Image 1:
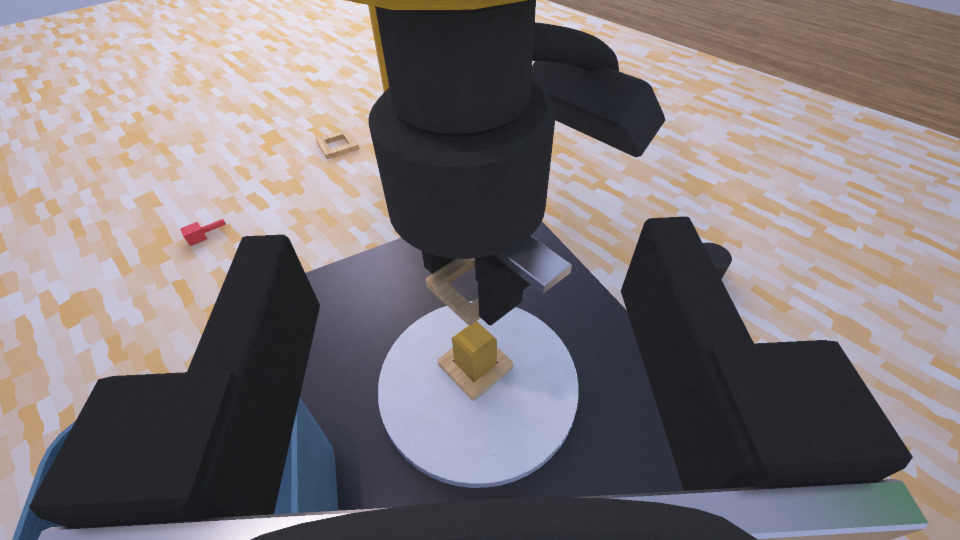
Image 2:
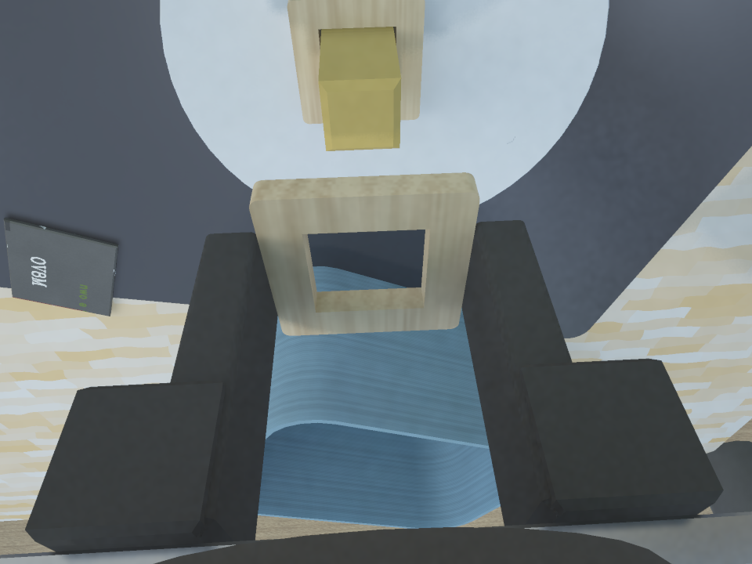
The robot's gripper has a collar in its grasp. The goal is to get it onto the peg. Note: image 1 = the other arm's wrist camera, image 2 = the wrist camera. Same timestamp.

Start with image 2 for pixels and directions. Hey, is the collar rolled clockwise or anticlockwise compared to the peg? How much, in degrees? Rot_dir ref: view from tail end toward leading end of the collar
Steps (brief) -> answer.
Across its leading end, its midline runs from x=270, y=257 to x=463, y=249
Matched to the peg, that would run from x=270, y=257 to x=463, y=249
So it's rolled about 0°
Final answer: 0°
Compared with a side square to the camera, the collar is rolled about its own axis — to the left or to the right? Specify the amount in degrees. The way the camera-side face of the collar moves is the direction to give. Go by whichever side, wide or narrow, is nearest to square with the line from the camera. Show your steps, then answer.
Across its leading end, its midline runs from x=270, y=257 to x=463, y=249
Square to the camera, that would run from x=270, y=256 to x=463, y=249
So it's rolled about 0°
Final answer: 0°
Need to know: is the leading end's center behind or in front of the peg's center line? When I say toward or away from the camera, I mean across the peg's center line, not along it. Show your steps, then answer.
Image 2: leading end at x=367, y=253, peg at x=361, y=120
Image 1: leading end at x=472, y=287, peg at x=474, y=336
Let g be the gap along the axis, d the offset away from image 2's camera, and s the offset to the right in image 2
s ≈ -0.1 mm
In image 2 it looks 25.0 mm out along the axis: 0.52 g + 0.85 d = 25.0
In image 1 it looks 27.5 mm out along the axis: 0.56 g - 0.52 d - 0.65 s = 27.5
Solving: g = 48.7 mm, d = -0.4 mm
Final answer: in front
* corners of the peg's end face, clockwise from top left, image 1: x=455, y=336, x=475, y=321, x=492, y=337, x=472, y=352
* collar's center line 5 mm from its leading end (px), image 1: x=472, y=281
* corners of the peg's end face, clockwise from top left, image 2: x=326, y=92, x=393, y=89, x=393, y=146, x=332, y=149
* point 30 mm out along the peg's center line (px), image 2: x=365, y=194
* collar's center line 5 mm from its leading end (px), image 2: x=368, y=272
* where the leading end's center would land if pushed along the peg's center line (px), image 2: x=361, y=118
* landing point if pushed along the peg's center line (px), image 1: x=474, y=336
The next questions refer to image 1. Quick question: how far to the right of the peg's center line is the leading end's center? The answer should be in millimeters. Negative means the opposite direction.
0.5
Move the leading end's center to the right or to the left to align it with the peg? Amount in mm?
0.5 mm left
